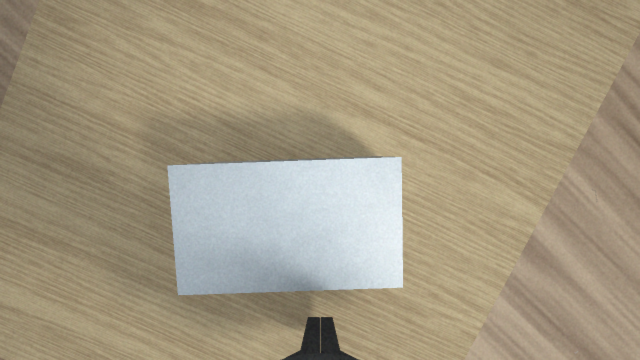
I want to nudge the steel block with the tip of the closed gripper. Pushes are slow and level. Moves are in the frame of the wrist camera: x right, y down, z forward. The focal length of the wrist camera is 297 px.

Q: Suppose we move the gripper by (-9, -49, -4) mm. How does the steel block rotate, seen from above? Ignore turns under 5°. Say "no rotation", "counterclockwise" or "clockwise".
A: no rotation

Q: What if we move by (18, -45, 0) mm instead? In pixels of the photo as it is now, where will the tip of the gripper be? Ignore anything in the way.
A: (357, 243)
